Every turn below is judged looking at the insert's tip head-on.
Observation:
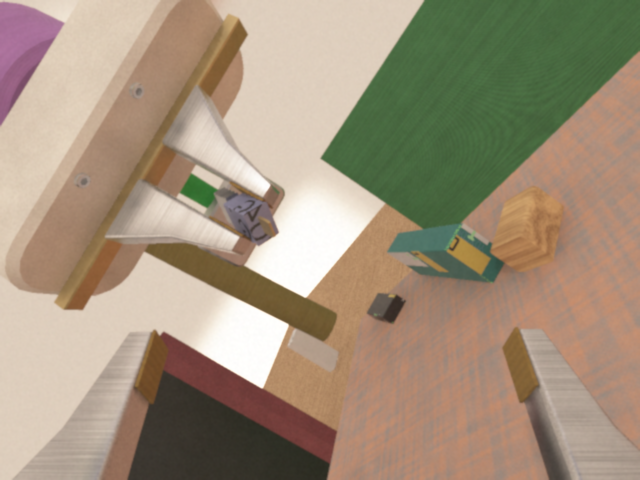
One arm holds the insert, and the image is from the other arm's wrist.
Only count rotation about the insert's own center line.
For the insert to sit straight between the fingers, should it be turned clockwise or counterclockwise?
Counterclockwise
